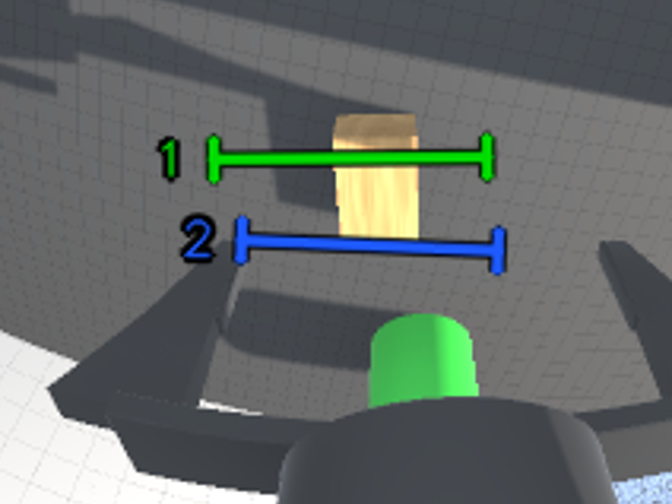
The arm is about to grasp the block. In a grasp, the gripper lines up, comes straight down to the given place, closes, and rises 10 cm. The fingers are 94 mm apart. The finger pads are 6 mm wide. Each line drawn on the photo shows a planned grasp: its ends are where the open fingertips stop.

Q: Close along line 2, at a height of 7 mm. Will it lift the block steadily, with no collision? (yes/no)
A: no
